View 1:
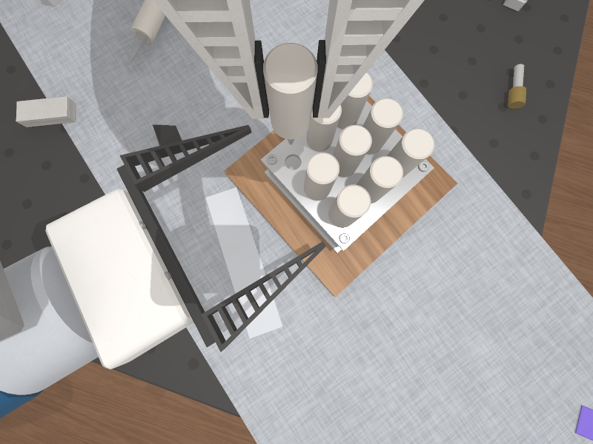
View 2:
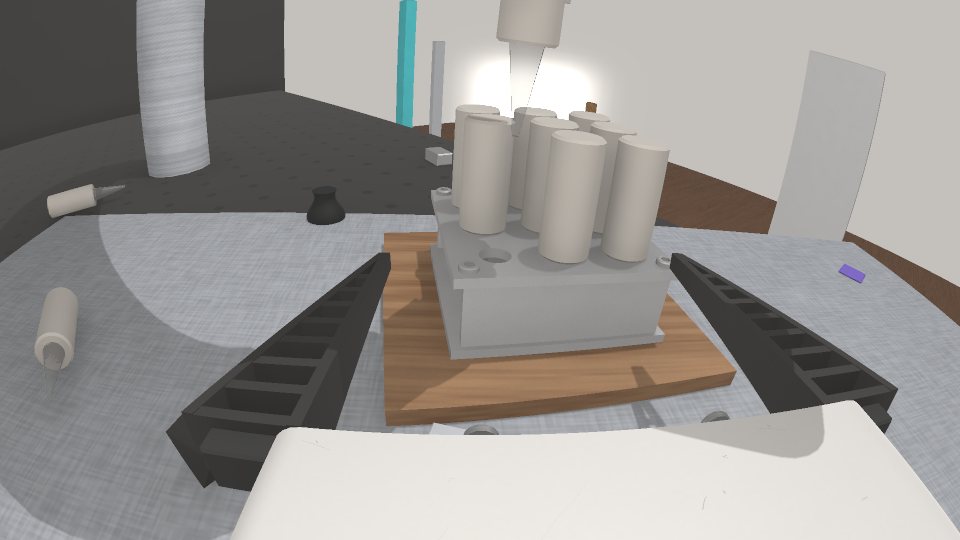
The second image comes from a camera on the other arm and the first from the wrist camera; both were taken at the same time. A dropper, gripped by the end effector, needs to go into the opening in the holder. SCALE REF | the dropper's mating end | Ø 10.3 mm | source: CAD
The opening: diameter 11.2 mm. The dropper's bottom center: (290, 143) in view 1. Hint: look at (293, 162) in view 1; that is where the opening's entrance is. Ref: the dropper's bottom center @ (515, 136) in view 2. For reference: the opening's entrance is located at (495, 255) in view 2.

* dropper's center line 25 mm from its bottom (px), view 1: (290, 124)
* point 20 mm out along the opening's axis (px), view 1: (293, 151)
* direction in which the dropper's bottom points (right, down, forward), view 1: [0.00, 0.13, 0.99]
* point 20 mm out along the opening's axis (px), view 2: (500, 199)
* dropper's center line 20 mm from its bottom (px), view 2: (523, 70)
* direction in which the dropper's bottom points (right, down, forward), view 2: [-0.10, 0.87, 0.49]
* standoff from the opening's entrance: 41.7 mm
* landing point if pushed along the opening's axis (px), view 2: (503, 260)
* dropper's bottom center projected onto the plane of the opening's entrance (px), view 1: (291, 167)
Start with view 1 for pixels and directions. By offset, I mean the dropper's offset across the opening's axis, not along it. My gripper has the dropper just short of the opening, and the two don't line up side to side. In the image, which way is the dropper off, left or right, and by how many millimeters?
Left, 1.3 mm
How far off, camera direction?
3.9 mm too close to the camera.
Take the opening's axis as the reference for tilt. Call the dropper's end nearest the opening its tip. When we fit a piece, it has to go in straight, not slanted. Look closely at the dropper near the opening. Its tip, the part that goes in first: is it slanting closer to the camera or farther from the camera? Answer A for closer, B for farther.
B
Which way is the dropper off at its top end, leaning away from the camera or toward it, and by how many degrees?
Toward the camera, 3°
